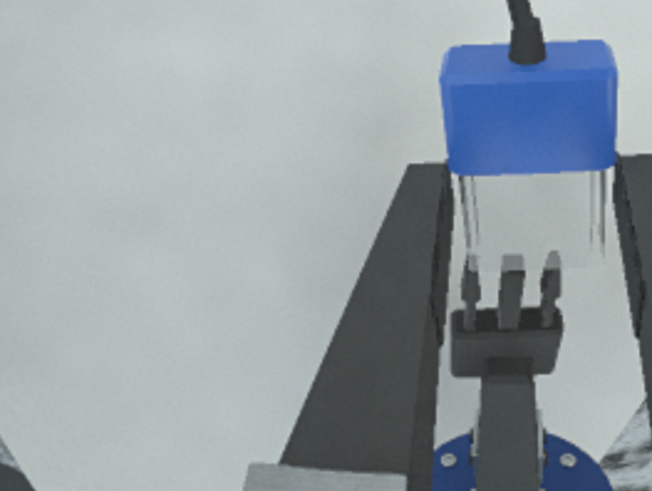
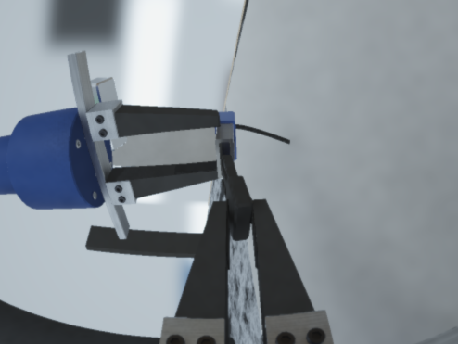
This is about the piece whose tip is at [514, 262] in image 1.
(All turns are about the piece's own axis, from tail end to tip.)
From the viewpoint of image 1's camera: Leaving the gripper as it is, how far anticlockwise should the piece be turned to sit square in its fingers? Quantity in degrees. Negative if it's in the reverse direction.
-6.0
